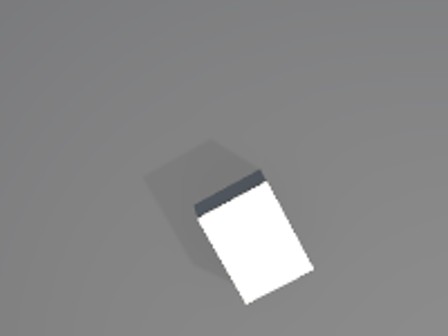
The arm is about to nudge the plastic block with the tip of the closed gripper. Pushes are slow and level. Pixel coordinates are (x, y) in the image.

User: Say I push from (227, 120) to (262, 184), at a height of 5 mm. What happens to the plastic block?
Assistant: It slides, and turns clockwise by about 30° (seen from above).
